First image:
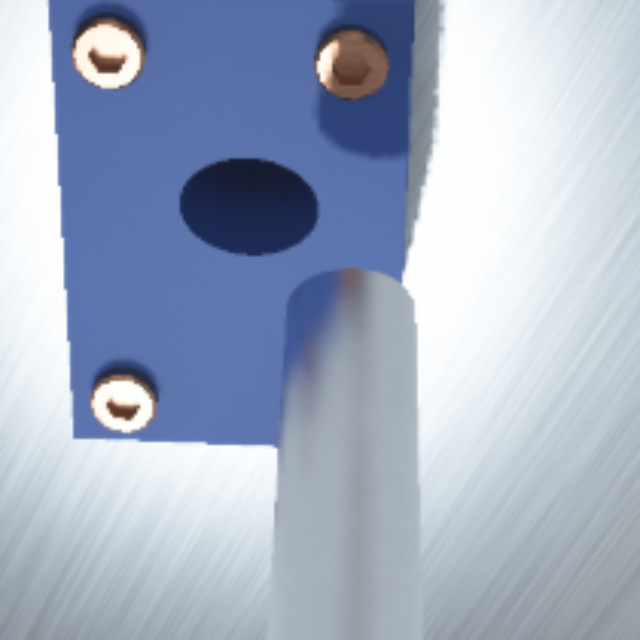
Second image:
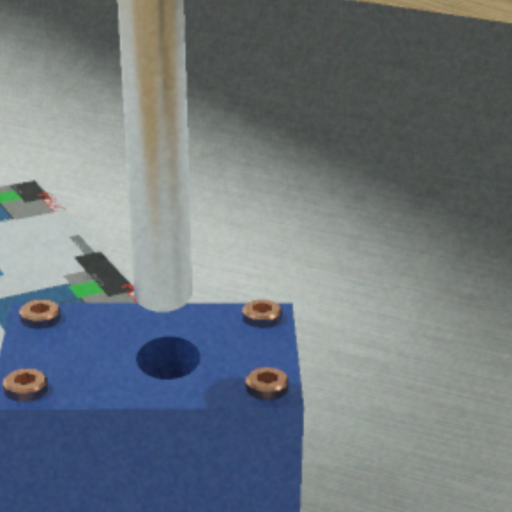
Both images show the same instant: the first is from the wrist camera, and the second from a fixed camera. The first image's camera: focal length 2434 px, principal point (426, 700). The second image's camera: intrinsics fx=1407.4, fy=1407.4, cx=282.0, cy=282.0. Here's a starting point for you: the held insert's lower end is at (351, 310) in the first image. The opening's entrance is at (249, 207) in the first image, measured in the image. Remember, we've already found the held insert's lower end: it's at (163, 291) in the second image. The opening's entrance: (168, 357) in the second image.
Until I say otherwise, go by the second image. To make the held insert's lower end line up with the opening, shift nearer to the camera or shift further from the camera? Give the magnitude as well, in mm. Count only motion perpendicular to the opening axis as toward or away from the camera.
11 mm further

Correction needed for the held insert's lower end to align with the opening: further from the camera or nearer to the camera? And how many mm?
11 mm further

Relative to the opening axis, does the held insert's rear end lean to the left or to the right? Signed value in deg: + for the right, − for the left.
-1

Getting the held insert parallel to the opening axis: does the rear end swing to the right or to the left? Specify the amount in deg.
1° right

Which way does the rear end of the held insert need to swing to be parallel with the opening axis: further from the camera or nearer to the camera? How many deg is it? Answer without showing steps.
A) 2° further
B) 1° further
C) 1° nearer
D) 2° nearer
A

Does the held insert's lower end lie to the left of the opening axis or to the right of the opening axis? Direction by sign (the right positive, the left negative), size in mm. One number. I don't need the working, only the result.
-1

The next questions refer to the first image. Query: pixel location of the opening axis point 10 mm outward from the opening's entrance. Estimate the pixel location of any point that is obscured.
(241, 258)

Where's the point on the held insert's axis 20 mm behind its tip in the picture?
(348, 436)

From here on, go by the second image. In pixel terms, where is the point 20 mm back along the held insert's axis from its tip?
(158, 170)

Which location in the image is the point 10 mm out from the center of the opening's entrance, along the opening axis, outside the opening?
(167, 303)

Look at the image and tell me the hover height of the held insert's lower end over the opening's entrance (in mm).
18

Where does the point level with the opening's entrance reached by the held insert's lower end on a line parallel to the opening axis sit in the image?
(165, 392)

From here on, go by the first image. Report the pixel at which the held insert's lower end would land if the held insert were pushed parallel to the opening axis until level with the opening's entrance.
(359, 214)
